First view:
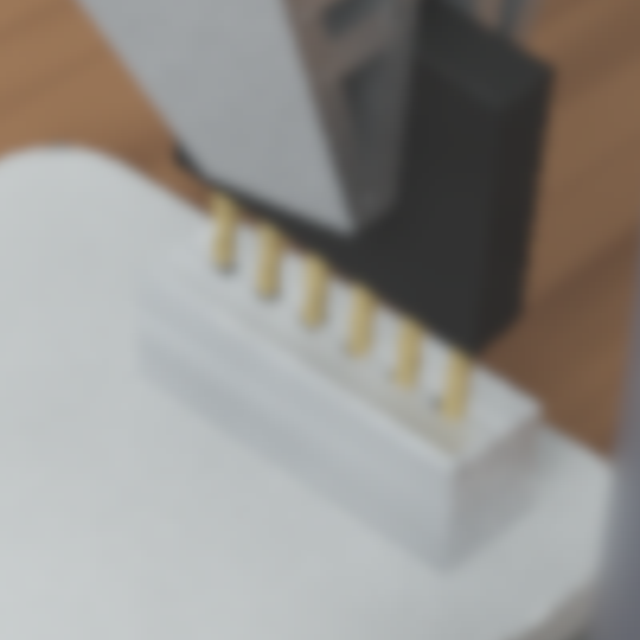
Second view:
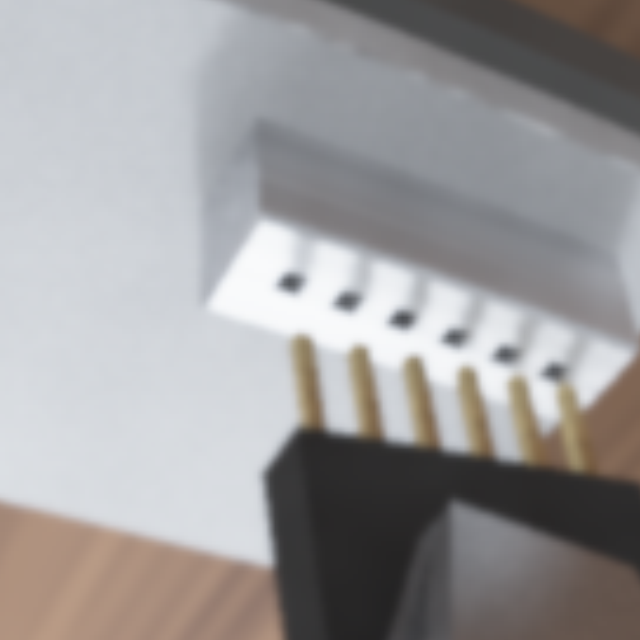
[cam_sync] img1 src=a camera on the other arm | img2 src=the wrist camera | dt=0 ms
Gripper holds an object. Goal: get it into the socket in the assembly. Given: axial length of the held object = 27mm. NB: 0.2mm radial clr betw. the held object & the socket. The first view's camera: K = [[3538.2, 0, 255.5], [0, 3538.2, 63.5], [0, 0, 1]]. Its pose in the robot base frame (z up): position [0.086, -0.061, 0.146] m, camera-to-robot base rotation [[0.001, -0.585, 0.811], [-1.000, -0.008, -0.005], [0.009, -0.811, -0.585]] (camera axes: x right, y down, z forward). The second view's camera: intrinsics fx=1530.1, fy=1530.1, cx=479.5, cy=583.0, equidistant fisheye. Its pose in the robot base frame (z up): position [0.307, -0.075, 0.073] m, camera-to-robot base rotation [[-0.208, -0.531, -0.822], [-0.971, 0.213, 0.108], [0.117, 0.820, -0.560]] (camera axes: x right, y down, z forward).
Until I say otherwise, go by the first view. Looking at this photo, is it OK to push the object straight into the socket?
No. Swing the object's tail end 2 degrees left and 7 degrees away from the camera, pivoting on its leading end. Roll it 3 degrees clockwise, as seen from its tail end. Move the object 1.7 mm away from the camera. Then guide it straight in.
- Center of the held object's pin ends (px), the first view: (336, 334)
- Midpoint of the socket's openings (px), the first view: (334, 331)
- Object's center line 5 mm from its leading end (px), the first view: (341, 275)
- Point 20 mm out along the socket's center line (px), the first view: (342, 53)
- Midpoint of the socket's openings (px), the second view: (428, 330)
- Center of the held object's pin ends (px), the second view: (439, 363)
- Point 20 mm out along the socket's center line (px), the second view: (468, 623)
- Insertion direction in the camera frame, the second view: [-0.12, -0.82, 0.56]
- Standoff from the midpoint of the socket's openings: 1.2 mm
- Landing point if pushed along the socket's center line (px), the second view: (437, 348)
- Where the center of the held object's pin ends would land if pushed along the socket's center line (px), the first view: (336, 350)
